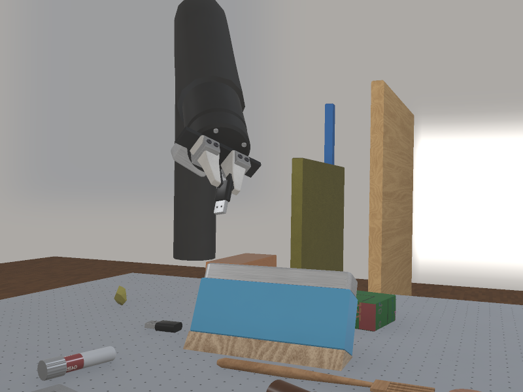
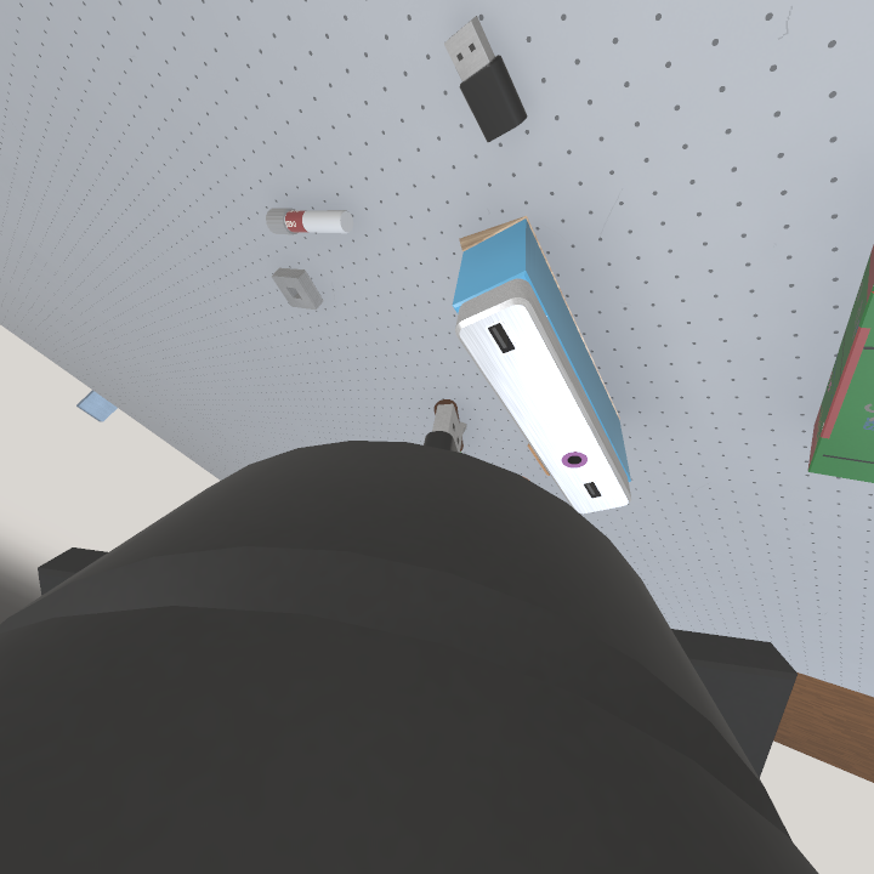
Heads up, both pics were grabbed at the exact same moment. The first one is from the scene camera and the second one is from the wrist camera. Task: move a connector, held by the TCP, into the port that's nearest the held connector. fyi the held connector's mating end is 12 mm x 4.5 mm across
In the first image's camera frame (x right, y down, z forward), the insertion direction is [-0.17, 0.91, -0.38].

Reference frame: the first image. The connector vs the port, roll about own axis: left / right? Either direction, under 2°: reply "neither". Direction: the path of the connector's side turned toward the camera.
Left
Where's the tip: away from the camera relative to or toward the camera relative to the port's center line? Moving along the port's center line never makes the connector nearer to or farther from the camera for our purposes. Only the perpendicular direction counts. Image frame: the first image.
Toward
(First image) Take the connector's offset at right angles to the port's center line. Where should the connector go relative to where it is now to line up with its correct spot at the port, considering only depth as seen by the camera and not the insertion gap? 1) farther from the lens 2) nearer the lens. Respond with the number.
1
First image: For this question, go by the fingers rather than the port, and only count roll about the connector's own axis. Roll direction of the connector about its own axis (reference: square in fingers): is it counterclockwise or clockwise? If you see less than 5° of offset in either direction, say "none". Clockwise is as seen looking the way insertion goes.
Counterclockwise
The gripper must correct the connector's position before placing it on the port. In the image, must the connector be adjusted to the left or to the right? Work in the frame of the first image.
To the right
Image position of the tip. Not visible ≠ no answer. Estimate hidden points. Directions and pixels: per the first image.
[219, 213]
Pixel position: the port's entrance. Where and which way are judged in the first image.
[224, 267]
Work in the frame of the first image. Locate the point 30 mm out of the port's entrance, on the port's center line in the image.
[231, 235]
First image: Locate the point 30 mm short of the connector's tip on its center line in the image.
[225, 184]
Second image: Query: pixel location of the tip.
[450, 419]
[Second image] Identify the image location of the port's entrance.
[501, 338]
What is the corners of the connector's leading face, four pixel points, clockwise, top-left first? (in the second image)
[437, 404], [453, 403], [462, 434], [447, 435]
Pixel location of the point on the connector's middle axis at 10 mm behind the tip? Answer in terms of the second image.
[445, 446]
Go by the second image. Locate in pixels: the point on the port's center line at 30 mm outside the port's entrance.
[498, 395]
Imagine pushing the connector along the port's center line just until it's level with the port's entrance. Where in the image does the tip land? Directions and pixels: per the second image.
[466, 321]
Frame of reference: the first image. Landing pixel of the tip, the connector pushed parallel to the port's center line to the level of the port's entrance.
[209, 264]
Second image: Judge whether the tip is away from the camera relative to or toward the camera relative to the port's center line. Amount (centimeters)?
Toward, 0.6 cm
